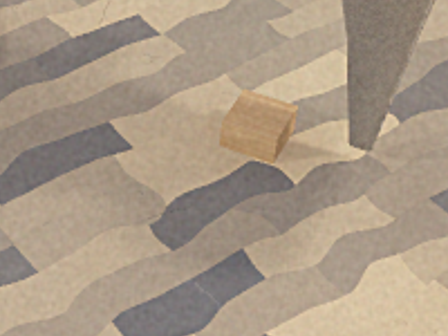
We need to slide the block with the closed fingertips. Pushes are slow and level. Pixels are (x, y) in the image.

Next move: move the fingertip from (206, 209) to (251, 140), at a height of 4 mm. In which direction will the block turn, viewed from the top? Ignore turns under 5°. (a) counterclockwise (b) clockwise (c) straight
c
